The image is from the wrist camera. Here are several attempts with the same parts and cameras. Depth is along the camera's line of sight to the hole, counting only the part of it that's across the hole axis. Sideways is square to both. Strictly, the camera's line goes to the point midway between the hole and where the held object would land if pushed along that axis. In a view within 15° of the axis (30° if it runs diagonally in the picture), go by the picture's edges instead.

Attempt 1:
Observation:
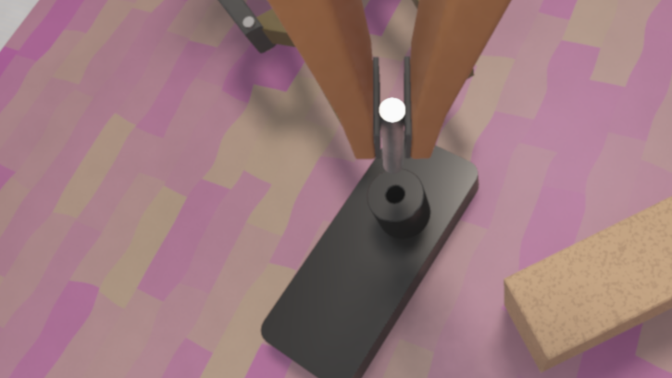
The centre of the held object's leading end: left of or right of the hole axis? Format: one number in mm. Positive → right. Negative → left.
3.6
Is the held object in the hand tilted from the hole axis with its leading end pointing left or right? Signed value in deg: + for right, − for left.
-7
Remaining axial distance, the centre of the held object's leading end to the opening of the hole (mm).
19.9 mm

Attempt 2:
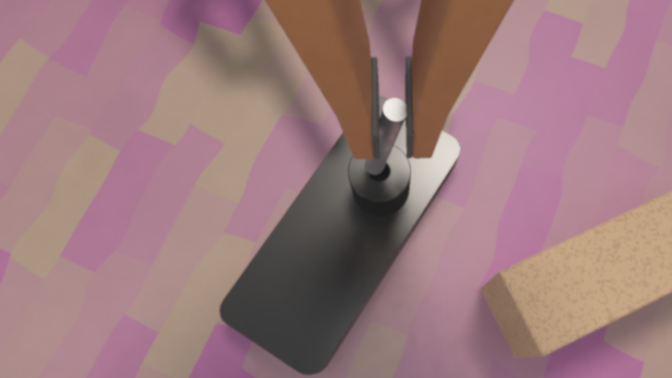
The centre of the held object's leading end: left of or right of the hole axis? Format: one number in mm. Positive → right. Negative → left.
-1.5
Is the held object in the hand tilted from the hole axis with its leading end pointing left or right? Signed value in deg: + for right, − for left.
-10
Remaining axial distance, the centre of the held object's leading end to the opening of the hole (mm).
3.3 mm

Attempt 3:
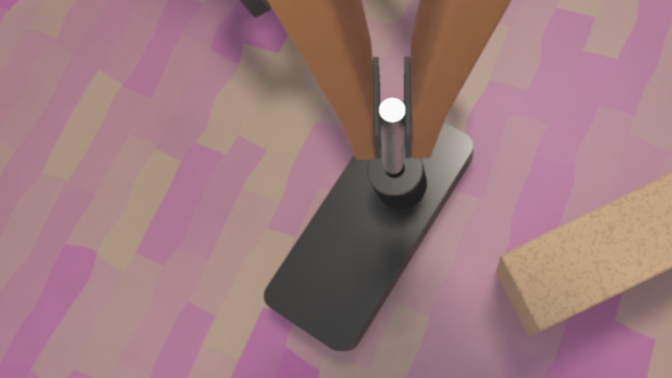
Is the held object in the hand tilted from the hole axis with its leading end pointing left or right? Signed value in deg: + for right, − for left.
-7
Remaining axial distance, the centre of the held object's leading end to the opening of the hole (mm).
22.4 mm

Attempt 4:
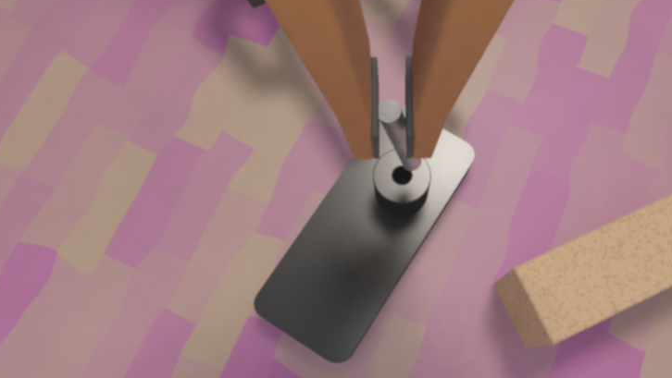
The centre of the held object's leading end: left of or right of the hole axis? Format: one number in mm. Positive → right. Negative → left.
3.1
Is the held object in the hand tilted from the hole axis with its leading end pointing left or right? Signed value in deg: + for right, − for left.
10
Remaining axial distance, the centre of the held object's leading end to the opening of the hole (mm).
18.3 mm

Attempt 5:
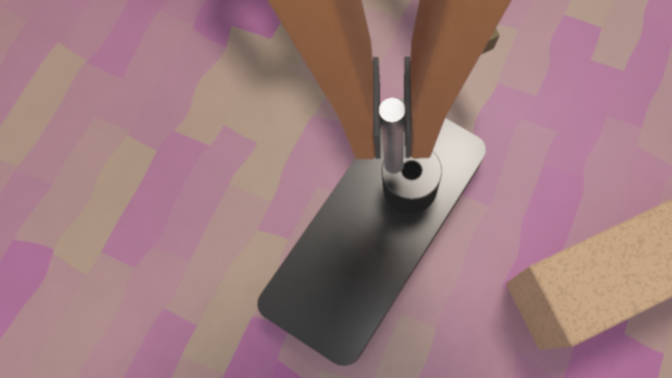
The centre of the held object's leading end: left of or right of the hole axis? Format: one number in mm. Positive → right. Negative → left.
-6.1
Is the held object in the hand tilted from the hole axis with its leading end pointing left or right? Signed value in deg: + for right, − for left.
0
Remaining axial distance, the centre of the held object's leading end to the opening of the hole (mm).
9.9 mm

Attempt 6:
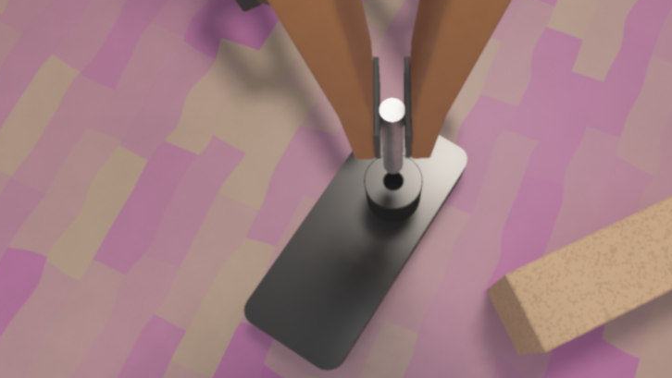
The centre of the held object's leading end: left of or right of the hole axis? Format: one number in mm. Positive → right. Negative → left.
0.0
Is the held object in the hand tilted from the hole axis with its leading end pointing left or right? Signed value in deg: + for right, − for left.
0
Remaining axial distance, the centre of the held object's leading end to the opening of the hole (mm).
16.7 mm

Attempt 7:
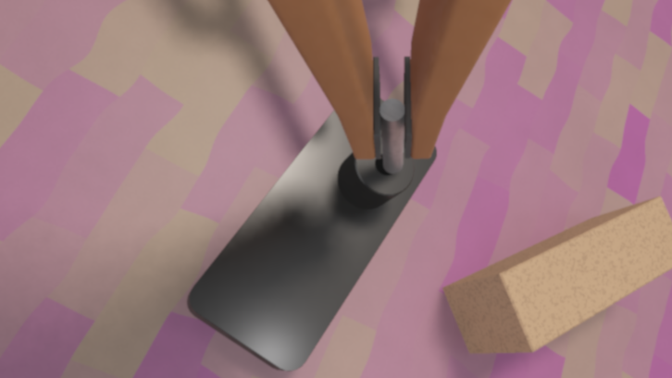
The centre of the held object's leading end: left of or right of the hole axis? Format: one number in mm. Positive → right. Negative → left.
2.1
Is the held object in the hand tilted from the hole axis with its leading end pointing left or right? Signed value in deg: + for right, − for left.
24
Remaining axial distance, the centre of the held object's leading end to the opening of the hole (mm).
1.4 mm

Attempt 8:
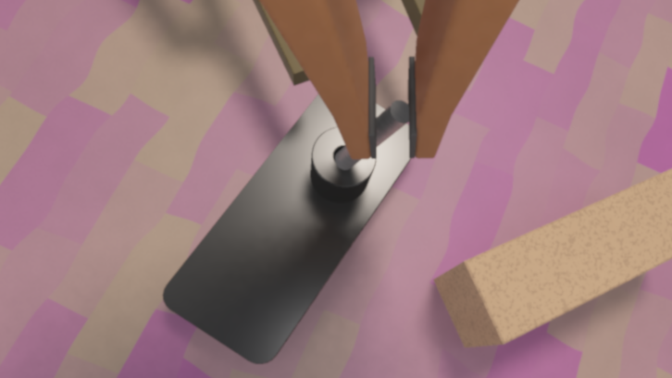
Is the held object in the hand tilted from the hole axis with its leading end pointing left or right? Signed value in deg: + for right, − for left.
-16
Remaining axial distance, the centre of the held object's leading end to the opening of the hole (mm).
1.8 mm
